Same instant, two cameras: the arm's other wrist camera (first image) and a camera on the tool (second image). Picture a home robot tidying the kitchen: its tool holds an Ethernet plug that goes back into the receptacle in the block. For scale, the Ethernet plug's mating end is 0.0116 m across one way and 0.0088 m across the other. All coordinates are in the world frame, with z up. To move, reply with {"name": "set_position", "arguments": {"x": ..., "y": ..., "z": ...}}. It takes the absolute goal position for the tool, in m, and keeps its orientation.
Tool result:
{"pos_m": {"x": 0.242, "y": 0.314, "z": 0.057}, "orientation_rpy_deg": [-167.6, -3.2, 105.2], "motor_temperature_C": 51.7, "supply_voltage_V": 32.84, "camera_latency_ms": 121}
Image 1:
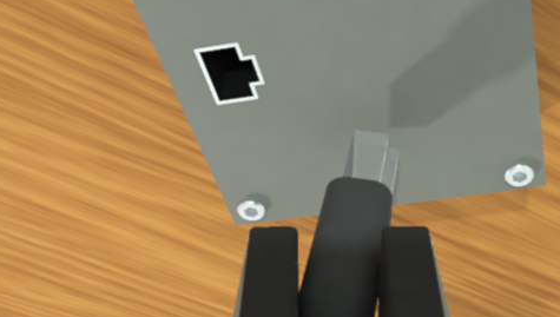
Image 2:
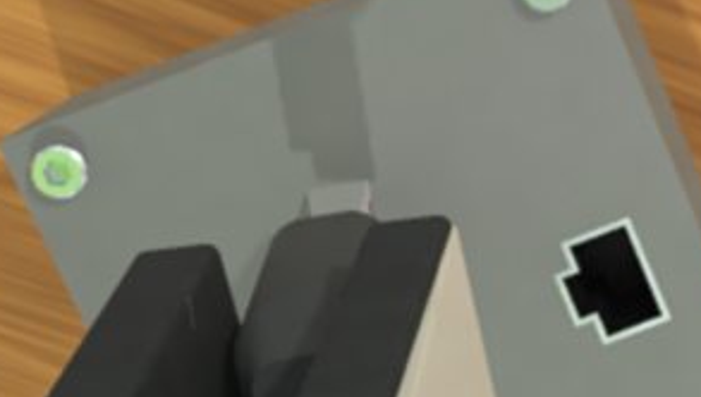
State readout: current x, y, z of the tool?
{"x": 0.242, "y": 0.314, "z": 0.057}
